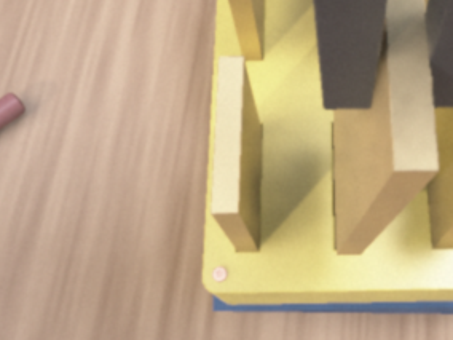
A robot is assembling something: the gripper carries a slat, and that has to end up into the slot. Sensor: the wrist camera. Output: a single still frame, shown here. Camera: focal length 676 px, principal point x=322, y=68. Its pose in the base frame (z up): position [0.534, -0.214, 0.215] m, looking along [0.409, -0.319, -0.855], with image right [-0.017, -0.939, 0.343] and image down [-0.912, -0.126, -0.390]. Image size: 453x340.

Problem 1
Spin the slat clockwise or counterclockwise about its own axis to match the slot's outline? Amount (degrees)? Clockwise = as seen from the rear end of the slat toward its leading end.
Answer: 0 degrees

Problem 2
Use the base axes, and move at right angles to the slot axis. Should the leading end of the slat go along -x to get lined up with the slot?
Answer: no

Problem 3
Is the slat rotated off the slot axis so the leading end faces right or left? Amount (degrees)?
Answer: left, 4 degrees

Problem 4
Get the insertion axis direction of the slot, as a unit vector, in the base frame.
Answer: [0.00, -0.34, -0.94]

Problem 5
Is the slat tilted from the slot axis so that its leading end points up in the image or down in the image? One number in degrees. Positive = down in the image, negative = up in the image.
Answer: -1

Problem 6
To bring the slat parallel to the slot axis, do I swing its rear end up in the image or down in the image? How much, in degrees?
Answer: up, 1 degree

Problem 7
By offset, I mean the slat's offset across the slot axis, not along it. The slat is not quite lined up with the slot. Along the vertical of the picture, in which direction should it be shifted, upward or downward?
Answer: Upward

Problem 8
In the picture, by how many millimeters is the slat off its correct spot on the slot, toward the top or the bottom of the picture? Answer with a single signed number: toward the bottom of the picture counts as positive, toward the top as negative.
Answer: +7 mm

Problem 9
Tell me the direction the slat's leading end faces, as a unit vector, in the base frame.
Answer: [0.02, -0.27, -0.96]

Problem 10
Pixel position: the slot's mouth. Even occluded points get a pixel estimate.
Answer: x=344, y=183

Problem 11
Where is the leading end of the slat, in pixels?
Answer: x=346, y=179

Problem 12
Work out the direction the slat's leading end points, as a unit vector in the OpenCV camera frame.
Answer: [-0.07, 0.39, 0.92]

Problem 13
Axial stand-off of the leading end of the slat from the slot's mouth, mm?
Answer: Unclear from nearly end-on: roughly 16 to 40 mm. A look from the side would help.

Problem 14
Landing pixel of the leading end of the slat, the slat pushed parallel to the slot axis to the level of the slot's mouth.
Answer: x=343, y=203

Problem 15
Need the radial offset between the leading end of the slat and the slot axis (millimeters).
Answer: 7 mm
